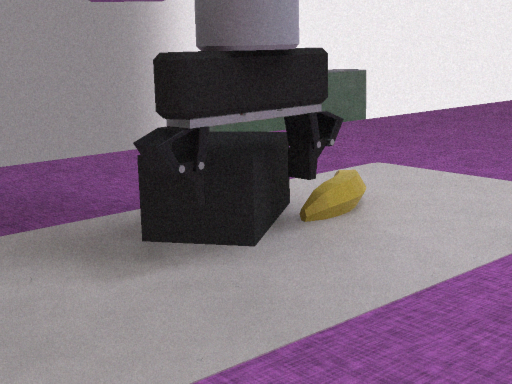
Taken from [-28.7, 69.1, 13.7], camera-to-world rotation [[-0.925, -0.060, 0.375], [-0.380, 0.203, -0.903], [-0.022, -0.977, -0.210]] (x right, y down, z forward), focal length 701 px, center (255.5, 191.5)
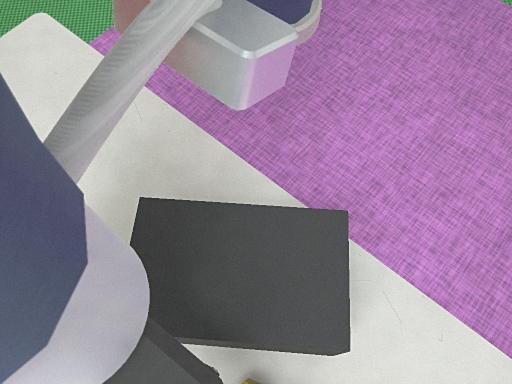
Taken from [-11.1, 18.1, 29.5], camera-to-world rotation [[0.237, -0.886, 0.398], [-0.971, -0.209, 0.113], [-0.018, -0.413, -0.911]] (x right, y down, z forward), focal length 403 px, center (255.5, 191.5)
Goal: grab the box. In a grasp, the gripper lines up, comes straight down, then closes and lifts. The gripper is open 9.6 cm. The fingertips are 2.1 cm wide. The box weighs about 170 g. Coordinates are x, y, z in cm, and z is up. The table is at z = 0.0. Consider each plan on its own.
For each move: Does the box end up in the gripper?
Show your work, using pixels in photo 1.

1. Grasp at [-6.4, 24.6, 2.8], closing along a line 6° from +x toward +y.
Open fingertips: [146, 192] and [270, 197]
Their height above the table: 2.8 cm
Way in: clear.
The fingers overlap it by 3.3 cm from their tips.
Width at the pads: 8.2 cm
Once gripped, the pads press on it head-on.
Weight: about 170 g
Center of mass: [222, 181], 3.6 cm horizontally from the middle of where it's gripped
The pads can hold that.
Answer: Yes.

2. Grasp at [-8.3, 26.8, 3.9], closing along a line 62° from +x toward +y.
Open fingertips: [157, 199] and [270, 178]
Their height above the table: 3.9 cm
Way in: a finger hits the box at [267, 147].
Answer: No.
